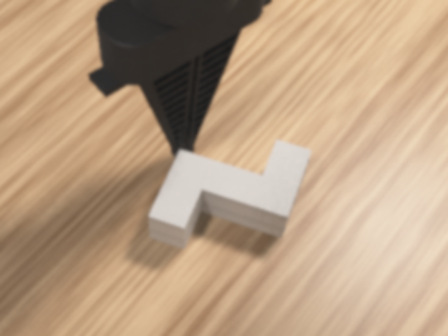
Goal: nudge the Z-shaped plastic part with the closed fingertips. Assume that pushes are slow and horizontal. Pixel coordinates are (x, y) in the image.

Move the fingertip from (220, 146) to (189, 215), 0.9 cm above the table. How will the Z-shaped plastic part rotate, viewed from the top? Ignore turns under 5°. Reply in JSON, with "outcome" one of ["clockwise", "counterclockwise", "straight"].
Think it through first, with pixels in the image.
In the image, it goes mostly down.
The center of mass is at (231, 193). Projected to the push's height, it's at (230, 197).
The push's line passes left of the center of mass.
Pushing down, left of the center of mass, turns it counterclockwise.
Answer: {"outcome": "counterclockwise"}
